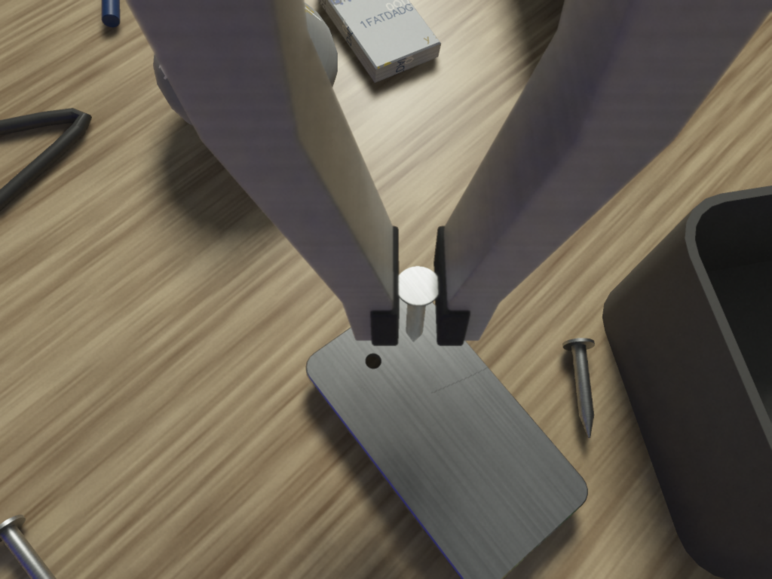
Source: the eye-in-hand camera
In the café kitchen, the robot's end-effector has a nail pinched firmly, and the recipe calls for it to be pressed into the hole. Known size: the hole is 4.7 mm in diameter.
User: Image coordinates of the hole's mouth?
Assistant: (373, 361)
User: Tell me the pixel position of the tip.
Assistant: (413, 340)
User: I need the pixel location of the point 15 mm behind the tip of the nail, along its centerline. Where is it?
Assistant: (415, 314)
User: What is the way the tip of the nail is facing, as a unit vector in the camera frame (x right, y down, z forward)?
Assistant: [0.00, 0.48, 0.87]
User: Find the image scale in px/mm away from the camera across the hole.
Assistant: 3.3
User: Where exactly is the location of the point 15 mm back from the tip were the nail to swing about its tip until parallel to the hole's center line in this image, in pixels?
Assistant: (421, 320)
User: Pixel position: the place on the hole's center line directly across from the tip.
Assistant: (379, 333)
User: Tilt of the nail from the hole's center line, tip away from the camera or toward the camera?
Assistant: toward
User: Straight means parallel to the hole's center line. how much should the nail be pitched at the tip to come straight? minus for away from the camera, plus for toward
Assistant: -4°
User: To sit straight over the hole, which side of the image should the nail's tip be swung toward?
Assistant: Left
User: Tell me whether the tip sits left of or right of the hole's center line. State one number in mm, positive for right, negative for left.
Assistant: 8.8
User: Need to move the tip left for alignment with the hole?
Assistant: yes
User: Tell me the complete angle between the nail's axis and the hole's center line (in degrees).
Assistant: 8
